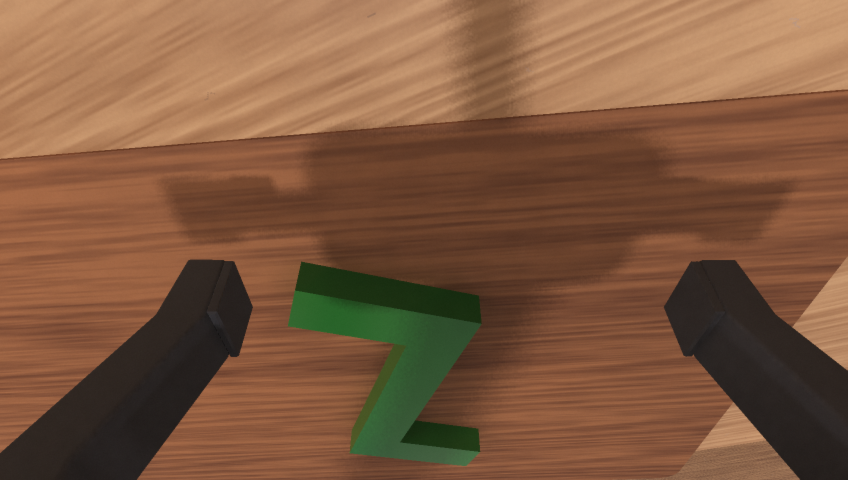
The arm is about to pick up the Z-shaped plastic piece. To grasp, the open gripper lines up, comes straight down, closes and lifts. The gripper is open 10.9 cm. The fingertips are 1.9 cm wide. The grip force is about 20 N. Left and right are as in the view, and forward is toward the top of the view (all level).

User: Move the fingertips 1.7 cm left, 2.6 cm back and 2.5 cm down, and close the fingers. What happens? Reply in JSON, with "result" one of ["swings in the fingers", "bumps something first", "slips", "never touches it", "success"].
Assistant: {"result": "slips"}
